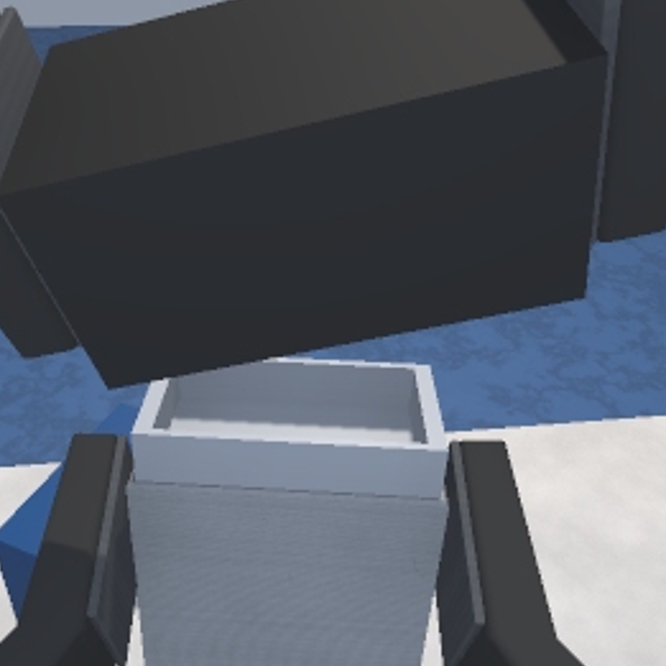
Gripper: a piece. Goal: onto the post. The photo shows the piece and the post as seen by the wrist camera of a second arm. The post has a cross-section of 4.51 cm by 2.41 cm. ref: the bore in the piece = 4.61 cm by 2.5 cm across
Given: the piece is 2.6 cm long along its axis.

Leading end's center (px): (324,259)
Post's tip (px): (292,396)
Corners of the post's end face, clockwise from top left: (163,351), (429,364), (448,450), (131,433)
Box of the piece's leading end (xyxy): [109, 146, 585, 391]
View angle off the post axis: 57.4°
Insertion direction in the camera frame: [-0.02, 0.86, 0.50]
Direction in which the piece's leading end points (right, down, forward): [0.22, 0.67, 0.71]
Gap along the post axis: 29 mm
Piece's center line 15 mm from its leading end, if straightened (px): (331,131)
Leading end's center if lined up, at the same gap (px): (298,217)
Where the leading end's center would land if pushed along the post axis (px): (313,453)

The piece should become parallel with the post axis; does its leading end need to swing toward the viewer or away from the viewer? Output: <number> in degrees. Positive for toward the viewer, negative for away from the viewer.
+17.5

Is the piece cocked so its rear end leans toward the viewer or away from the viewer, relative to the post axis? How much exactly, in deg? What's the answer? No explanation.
17.5° toward

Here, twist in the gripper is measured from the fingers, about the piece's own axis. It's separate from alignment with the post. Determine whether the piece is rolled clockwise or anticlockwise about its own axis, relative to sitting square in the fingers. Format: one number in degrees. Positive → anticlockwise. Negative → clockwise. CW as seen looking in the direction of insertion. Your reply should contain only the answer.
0.0

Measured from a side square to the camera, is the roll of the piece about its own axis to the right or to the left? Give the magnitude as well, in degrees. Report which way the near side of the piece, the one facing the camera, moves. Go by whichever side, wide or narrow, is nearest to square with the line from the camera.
2.9° left

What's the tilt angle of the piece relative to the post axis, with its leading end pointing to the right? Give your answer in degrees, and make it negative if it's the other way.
+13.0

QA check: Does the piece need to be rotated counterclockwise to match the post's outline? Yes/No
No

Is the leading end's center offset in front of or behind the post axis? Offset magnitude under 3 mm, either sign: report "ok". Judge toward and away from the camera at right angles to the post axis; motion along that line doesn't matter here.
In front

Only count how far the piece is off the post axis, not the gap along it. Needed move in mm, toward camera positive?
-14 mm
